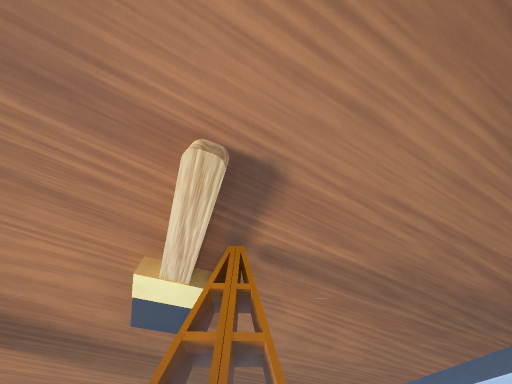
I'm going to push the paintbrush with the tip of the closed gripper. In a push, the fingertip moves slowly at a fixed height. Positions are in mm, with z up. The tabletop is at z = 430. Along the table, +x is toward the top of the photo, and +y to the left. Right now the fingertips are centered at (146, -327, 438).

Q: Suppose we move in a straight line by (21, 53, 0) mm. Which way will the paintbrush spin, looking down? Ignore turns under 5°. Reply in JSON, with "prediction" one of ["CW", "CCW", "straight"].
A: {"prediction": "CCW"}

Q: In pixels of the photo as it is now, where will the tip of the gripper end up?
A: (132, 228)

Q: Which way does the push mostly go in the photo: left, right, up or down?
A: left

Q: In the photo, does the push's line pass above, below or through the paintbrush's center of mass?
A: Above it
